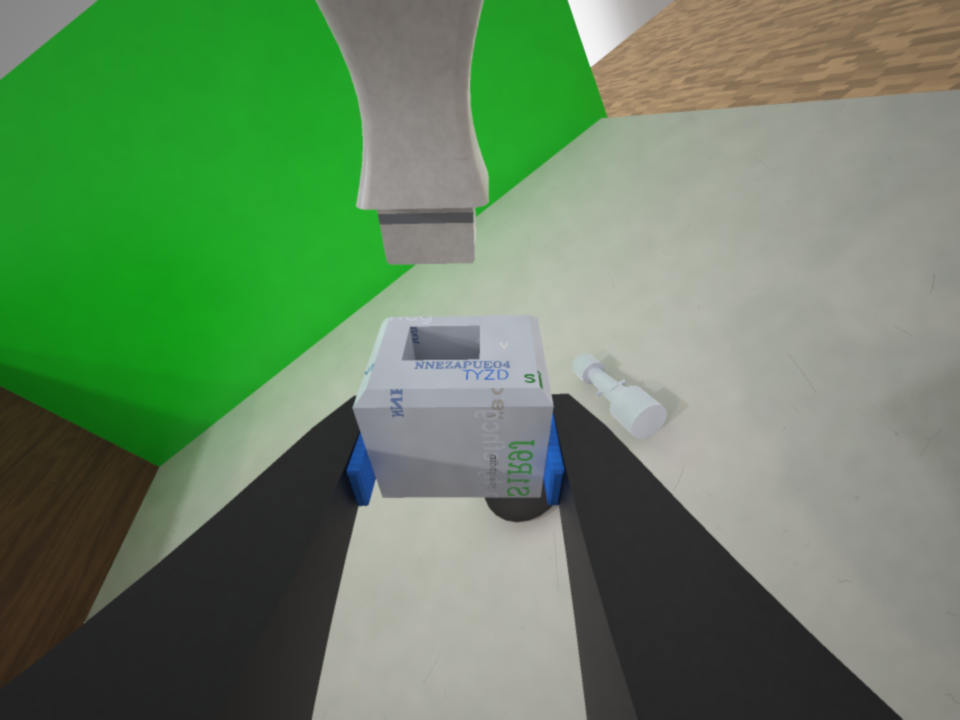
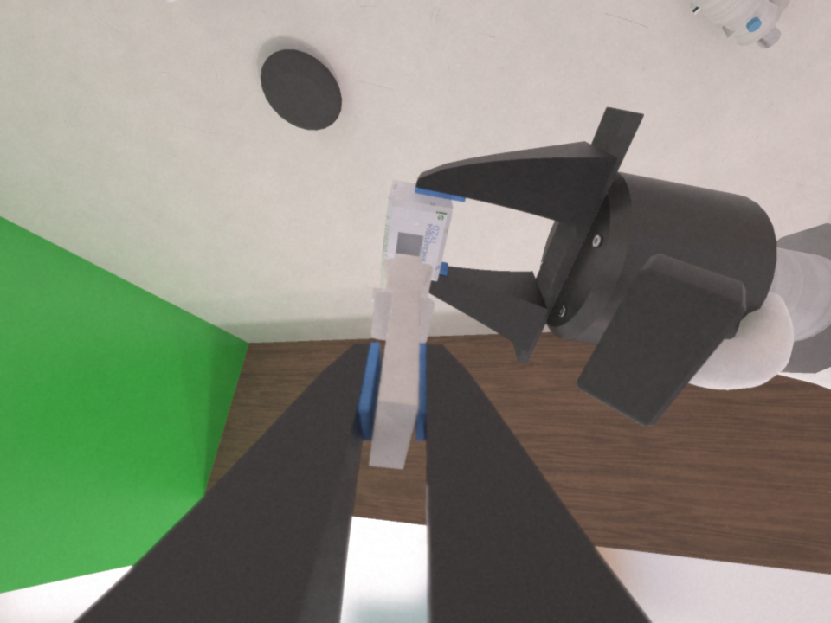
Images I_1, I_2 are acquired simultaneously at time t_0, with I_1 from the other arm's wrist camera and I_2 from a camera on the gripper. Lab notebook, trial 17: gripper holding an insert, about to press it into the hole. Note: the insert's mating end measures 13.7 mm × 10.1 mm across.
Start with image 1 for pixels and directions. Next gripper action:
It's lined up and straight, so slide it straight in.
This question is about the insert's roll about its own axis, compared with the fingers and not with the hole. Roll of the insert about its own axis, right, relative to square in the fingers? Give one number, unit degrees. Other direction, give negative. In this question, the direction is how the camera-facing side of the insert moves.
-10
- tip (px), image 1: [434, 250]
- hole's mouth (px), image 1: [442, 342]
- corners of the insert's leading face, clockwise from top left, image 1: [399, 239], [474, 238], [472, 263], [389, 264]
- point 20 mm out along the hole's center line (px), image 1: [432, 244]
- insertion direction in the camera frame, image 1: [0.02, 0.77, 0.64]
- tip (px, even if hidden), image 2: [406, 270]
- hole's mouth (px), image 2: [408, 249]
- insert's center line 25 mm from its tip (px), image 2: [403, 307]
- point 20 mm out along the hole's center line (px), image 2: [406, 272]
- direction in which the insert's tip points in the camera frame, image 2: [0.02, -0.57, 0.82]
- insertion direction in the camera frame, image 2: [0.02, -0.57, 0.82]
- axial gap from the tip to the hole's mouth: 18.8 mm
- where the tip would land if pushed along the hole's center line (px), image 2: [408, 249]
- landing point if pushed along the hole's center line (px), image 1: [443, 341]
